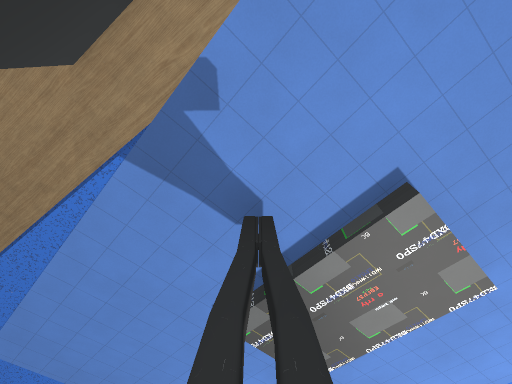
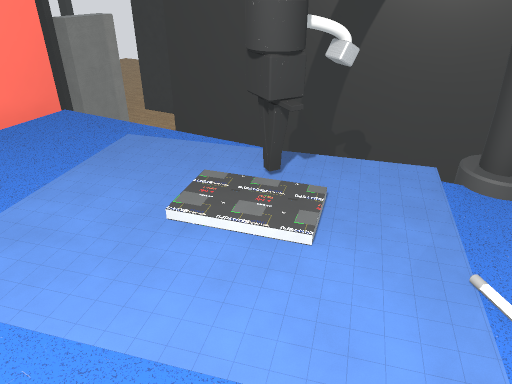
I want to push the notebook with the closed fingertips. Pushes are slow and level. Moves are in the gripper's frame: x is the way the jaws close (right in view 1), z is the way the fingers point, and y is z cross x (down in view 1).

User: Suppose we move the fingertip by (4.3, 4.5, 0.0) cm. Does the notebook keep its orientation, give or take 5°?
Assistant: Yes.

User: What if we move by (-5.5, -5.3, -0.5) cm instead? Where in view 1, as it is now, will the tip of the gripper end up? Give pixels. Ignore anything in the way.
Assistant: (138, 140)
